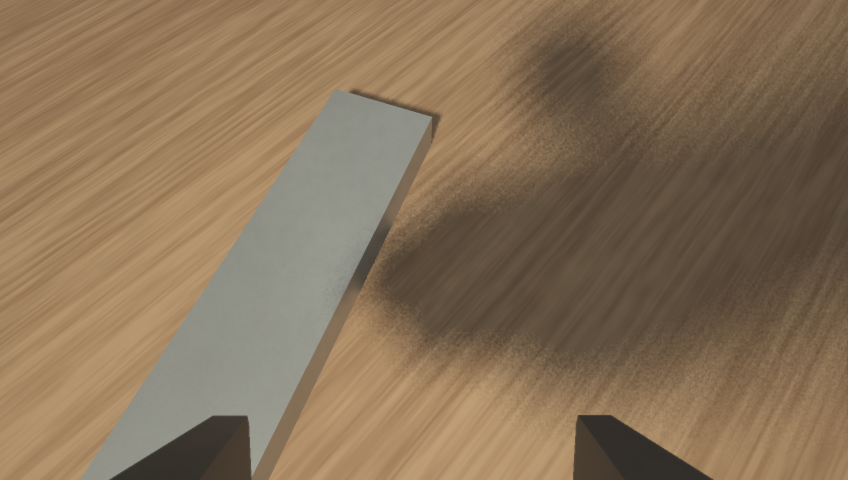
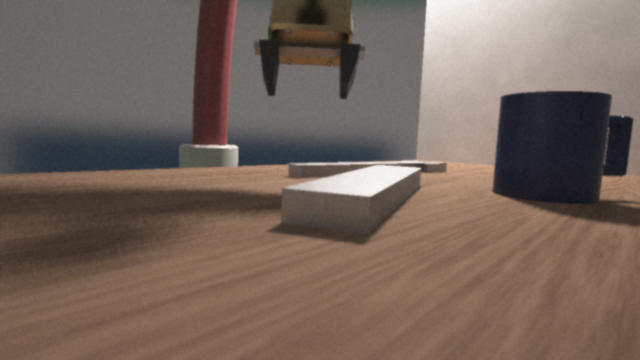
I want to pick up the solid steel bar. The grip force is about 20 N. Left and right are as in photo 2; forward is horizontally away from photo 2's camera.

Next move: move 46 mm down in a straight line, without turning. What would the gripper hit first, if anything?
Nothing
